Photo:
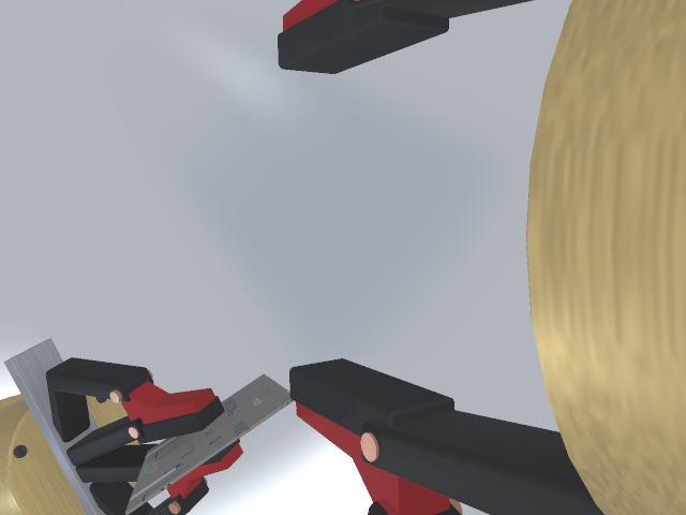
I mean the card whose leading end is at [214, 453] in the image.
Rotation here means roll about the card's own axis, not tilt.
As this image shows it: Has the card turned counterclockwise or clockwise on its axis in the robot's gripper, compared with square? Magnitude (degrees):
counterclockwise, 6°

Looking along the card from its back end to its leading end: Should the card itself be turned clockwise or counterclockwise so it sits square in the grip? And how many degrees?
counterclockwise, 6°

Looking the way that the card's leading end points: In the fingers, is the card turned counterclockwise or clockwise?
clockwise
